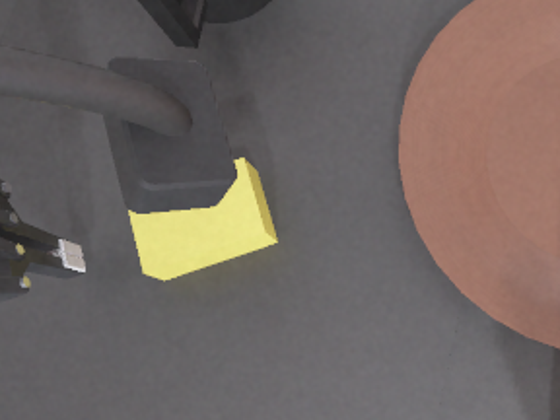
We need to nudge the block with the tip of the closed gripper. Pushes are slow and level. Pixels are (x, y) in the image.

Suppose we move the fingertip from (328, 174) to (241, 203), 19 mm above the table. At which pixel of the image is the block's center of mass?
(203, 219)

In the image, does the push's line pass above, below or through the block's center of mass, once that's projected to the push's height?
Through it

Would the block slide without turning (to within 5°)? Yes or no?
Yes
